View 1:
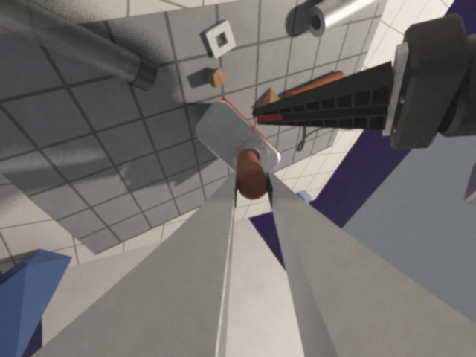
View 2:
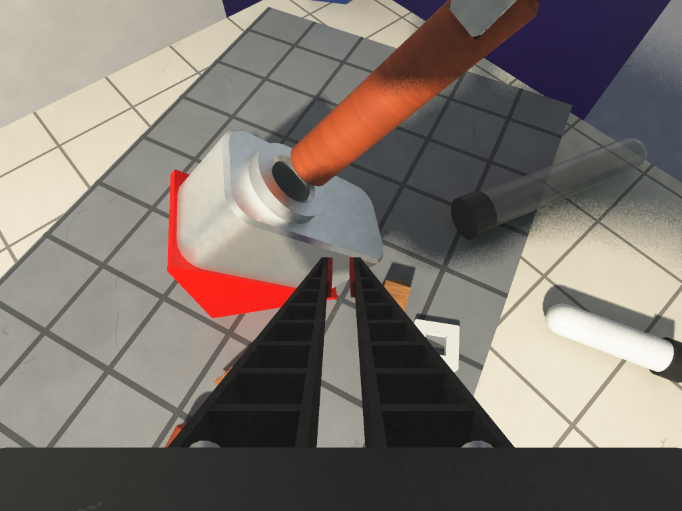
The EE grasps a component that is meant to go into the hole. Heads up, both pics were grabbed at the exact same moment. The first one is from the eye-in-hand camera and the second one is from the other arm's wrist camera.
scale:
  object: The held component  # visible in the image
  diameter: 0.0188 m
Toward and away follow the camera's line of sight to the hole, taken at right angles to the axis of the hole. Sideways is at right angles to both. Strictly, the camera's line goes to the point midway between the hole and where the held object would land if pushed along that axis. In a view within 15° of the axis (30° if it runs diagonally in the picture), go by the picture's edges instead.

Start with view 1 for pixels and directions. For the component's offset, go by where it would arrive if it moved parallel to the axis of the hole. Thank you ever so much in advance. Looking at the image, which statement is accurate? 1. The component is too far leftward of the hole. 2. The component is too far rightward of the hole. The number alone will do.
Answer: 1

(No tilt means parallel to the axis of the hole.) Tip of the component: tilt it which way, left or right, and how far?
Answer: 2° to the right

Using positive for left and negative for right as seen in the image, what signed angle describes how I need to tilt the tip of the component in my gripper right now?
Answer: -2°
